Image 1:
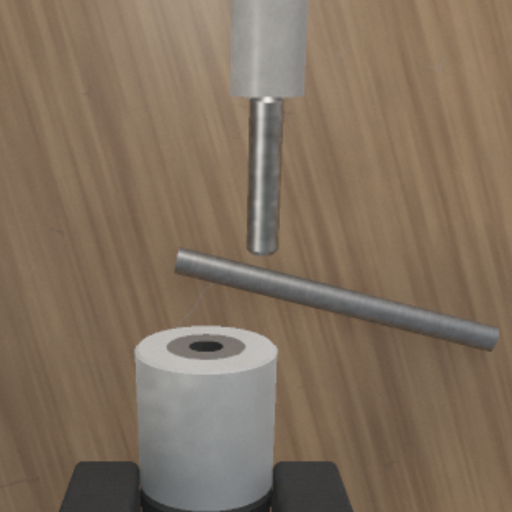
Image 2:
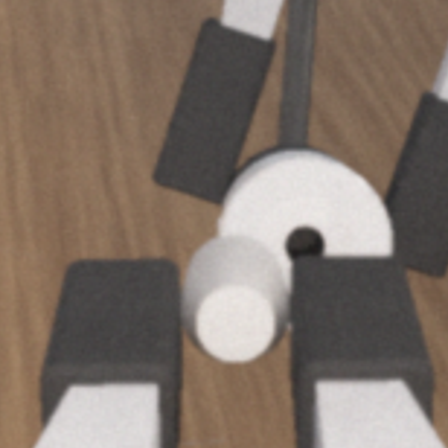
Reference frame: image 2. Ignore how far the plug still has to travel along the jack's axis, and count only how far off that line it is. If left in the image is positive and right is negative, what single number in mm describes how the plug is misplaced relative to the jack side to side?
+7.4 mm
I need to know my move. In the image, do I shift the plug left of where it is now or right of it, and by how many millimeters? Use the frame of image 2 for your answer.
Right of it, 7.4 mm
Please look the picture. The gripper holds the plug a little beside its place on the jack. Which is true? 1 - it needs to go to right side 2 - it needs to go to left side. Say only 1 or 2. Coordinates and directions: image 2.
1
